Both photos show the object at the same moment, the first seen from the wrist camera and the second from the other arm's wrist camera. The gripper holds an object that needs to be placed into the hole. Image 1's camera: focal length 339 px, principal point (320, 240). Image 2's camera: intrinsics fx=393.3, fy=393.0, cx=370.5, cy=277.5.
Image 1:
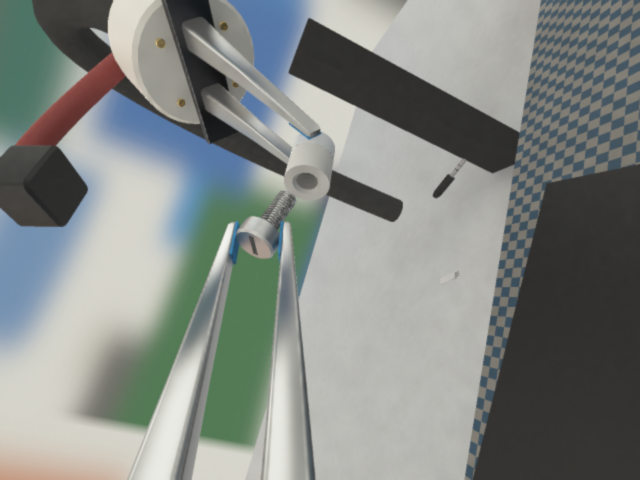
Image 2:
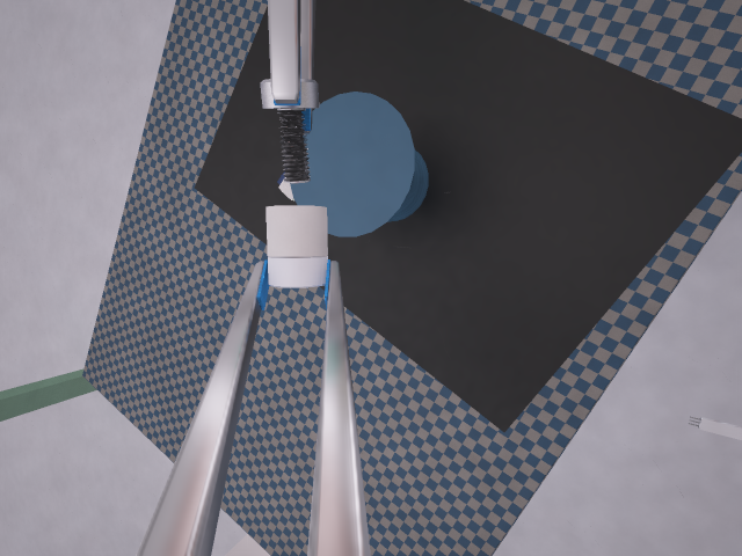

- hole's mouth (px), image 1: (306, 183)
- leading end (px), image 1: (287, 197)
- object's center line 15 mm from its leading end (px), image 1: (269, 223)
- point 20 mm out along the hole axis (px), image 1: (298, 220)
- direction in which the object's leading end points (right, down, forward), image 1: [0.40, -0.71, 0.58]
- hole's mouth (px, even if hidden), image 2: (296, 207)
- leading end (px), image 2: (297, 181)
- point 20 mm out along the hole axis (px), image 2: (295, 141)
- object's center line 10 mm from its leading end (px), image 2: (294, 145)
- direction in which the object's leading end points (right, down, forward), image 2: [0.01, 0.92, 0.38]
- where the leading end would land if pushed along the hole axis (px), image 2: (298, 206)
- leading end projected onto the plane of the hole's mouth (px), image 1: (291, 185)
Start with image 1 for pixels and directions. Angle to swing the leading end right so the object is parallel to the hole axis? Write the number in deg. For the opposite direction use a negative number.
-16
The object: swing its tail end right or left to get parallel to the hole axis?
right
